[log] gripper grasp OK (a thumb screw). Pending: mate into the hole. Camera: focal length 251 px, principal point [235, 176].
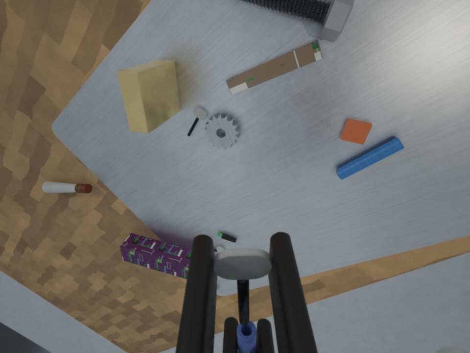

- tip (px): [244, 320]
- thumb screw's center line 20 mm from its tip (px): [243, 292]
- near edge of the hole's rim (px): [246, 336]
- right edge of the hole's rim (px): [252, 329]
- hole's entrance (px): [246, 329]
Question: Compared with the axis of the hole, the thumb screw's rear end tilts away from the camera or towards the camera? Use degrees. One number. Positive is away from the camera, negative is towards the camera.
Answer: 0
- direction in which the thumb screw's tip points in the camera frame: [0.03, 0.81, 0.59]
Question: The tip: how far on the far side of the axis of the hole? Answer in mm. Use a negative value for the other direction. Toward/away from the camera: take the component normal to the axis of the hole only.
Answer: 2.3
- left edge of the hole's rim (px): [240, 329]
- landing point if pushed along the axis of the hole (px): [244, 323]
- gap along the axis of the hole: 2.4 mm
